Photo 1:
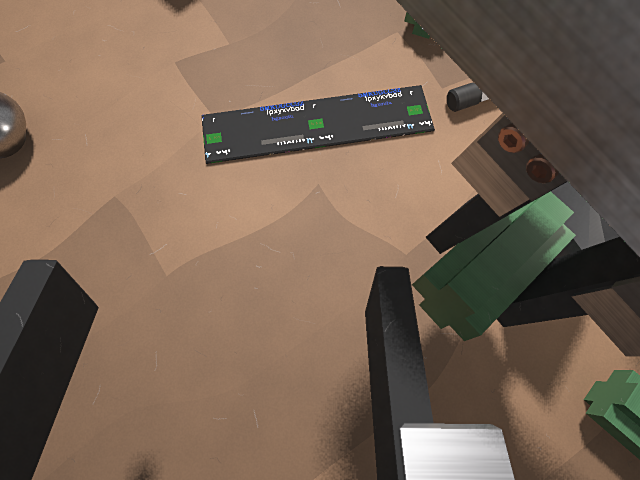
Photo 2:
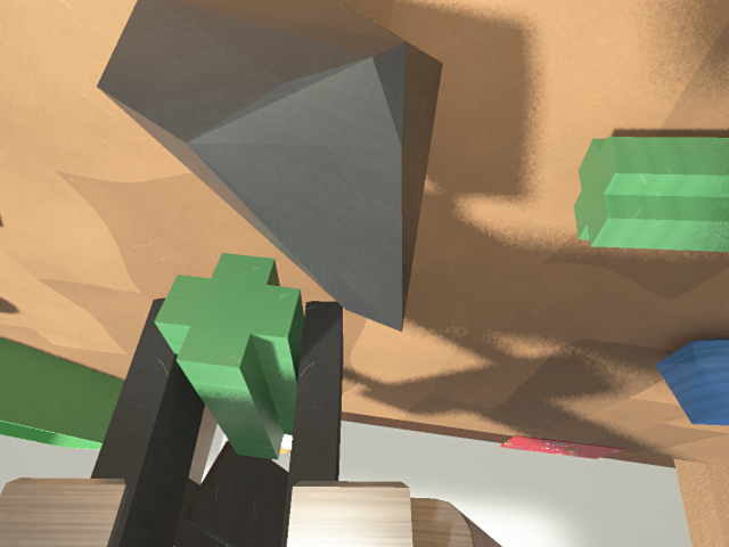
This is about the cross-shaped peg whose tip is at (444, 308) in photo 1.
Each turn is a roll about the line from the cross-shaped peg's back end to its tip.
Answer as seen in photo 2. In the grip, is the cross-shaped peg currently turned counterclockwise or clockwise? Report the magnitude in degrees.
7° clockwise
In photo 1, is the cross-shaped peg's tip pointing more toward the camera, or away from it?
Toward
